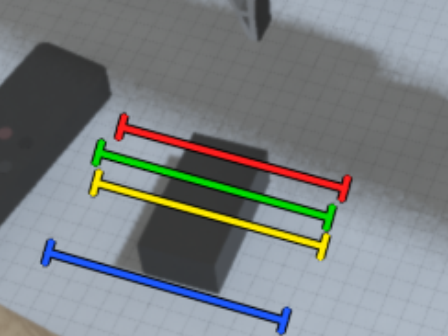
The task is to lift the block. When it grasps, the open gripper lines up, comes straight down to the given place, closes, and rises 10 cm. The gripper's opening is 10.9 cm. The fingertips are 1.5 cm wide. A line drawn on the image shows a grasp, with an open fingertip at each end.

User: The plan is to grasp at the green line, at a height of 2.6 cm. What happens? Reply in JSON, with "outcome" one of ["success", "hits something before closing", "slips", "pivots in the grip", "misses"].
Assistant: {"outcome": "misses"}
